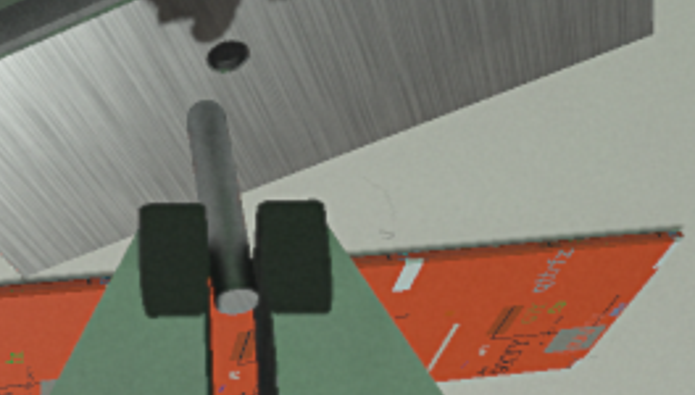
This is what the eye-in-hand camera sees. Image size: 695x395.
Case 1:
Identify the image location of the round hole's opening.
(228, 56)
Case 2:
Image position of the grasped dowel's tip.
(203, 105)
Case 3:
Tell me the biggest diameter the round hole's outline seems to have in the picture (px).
41 px
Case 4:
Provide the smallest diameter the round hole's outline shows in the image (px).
29 px
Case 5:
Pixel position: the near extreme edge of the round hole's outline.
(224, 42)
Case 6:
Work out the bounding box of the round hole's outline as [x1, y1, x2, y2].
[207, 41, 248, 71]
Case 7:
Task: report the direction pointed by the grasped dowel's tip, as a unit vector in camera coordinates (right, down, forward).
[-0.10, -0.82, 0.56]
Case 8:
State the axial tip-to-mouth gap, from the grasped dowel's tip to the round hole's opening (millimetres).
7.3 mm
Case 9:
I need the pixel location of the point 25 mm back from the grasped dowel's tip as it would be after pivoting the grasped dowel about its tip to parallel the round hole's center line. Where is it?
(250, 276)
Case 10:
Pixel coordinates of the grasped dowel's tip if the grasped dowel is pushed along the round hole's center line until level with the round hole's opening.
(192, 61)
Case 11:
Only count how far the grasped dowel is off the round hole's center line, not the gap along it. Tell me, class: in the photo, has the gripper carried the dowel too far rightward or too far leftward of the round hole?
It has carried it too far leftward.
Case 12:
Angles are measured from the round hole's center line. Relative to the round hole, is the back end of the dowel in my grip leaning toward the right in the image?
No
